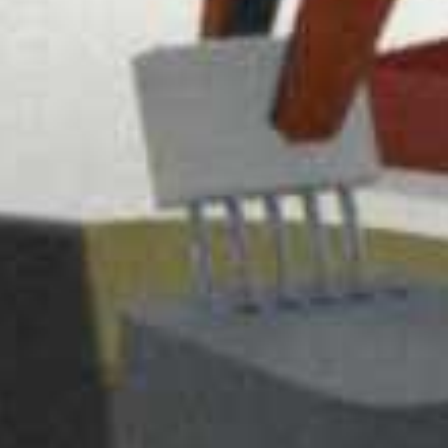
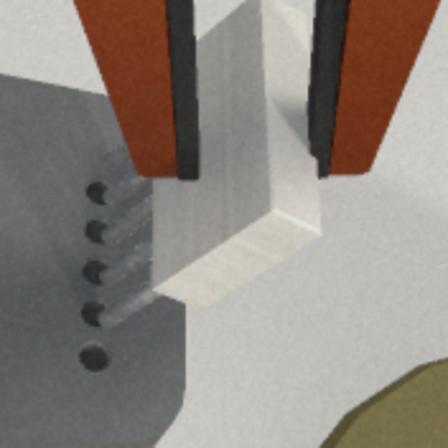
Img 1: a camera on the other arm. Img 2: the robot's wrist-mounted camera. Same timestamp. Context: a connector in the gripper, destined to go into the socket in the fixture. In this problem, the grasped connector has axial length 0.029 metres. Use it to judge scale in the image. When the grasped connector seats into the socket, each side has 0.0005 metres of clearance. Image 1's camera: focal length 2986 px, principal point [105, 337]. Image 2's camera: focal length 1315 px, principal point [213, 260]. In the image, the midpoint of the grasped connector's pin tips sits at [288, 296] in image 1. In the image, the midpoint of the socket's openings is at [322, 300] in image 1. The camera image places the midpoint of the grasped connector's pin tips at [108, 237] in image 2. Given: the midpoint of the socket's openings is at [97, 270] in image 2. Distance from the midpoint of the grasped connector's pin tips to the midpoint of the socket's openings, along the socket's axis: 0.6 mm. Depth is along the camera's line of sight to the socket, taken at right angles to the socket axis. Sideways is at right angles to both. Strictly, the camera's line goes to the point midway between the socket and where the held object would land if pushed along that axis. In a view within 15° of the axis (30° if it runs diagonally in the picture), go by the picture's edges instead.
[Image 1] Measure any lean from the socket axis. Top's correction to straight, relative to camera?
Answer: 17° toward the camera.
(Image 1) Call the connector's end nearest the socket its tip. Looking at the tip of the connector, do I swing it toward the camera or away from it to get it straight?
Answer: Away
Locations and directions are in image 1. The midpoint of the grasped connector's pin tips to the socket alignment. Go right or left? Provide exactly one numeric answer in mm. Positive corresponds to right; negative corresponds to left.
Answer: 3.8
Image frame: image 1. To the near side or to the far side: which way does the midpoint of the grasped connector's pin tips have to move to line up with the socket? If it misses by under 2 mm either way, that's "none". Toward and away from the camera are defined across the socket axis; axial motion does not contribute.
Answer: none
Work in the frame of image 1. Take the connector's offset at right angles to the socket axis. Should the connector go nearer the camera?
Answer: No
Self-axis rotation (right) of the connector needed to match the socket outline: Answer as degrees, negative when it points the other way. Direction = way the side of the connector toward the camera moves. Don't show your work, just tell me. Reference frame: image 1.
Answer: 1
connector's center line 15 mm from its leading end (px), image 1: [265, 165]
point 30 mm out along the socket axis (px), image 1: [332, 33]
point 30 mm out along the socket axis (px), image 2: [186, 104]
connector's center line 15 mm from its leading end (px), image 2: [196, 173]
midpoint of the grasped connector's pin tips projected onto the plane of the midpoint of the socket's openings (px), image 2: [107, 240]
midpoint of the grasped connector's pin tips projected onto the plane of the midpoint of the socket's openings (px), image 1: [288, 302]
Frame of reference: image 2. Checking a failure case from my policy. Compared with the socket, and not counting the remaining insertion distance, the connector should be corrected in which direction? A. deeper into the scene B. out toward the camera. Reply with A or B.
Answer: B
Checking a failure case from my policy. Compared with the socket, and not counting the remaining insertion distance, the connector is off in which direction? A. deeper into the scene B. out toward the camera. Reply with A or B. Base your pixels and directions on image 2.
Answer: A
